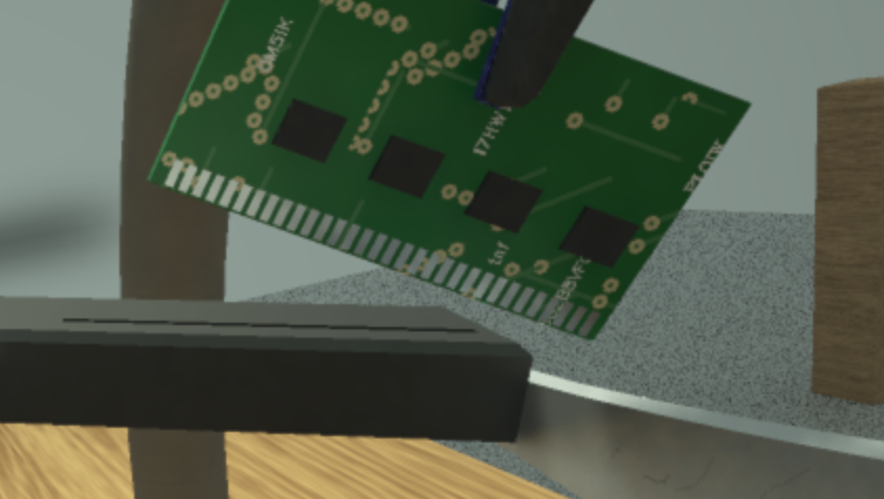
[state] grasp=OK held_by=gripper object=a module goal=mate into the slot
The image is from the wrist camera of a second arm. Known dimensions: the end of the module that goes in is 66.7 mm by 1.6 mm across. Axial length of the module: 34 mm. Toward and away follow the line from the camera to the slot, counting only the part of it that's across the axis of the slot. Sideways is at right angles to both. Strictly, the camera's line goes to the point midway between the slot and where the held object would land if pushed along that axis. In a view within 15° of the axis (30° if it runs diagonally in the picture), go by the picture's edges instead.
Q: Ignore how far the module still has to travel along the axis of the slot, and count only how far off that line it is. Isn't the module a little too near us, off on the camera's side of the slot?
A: Yes
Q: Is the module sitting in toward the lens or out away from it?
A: in
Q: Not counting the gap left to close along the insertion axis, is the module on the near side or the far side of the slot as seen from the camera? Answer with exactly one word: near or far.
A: near
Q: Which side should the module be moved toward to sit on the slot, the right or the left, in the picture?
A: left
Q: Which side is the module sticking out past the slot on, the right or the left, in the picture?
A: right
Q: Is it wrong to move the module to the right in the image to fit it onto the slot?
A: Yes
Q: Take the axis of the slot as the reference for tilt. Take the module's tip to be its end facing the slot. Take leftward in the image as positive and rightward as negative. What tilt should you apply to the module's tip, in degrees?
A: -19°
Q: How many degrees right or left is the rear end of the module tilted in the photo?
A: 19° right.
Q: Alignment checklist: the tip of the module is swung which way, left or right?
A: left
